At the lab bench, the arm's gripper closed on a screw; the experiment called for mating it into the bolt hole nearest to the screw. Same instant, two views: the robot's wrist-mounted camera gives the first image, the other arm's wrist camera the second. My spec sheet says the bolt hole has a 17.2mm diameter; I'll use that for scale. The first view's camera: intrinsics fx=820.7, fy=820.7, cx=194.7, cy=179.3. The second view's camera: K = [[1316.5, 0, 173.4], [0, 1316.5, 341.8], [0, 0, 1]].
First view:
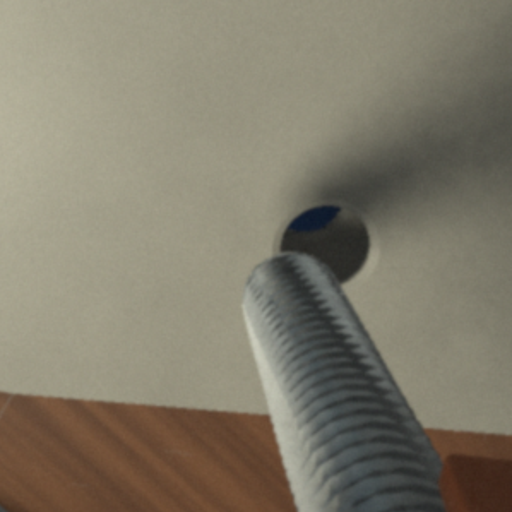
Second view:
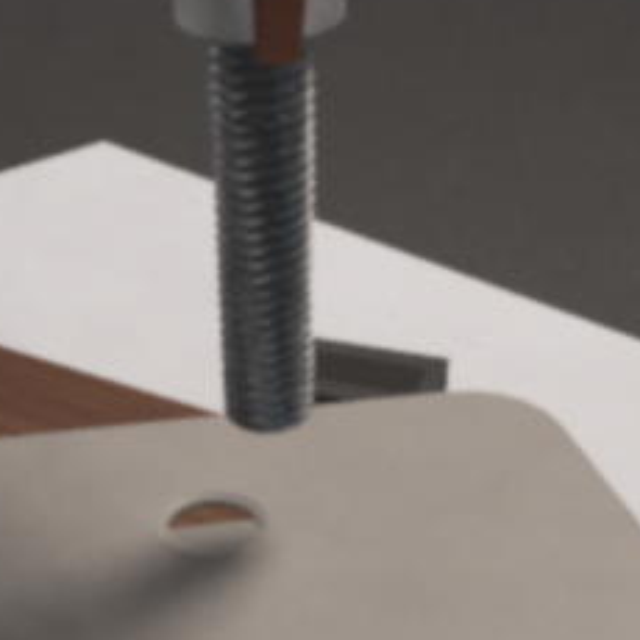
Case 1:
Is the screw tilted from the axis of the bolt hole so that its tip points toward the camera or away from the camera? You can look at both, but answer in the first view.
away
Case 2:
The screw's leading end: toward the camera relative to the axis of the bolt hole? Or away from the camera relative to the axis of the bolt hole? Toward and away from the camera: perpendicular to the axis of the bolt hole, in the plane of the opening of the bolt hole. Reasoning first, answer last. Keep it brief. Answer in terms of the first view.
The first view: tip at (289, 295), bolt hole at (326, 250)
The second view: tip at (268, 410), bolt hole at (212, 522)
Let g be the gap along the axis, d the offset away from the first view's camera, and s the offset to the right in the first view
s ≈ -8.4 mm
In the first view it looks 4.9 mm out along the axis: 0.43 g + 0.9 d + 0.06 s = 4.9
In the second view it looks 19.3 mm out along the axis: 0.81 g + 0.48 d - 0.32 s = 19.3
Solving: g = 23.6 mm, d = -5.3 mm
=> toward
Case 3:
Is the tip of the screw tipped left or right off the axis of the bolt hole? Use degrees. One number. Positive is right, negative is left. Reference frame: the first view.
-4
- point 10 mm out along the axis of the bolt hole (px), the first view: (335, 273)
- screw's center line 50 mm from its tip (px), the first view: (369, 487)
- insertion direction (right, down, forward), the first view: [-0.01, -0.33, 0.94]
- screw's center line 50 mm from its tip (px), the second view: (262, 146)
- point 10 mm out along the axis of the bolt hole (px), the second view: (212, 476)
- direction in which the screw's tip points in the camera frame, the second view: [0.06, 0.84, 0.54]
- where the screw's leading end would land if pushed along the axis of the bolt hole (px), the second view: (267, 520)
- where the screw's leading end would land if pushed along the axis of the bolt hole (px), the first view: (275, 238)
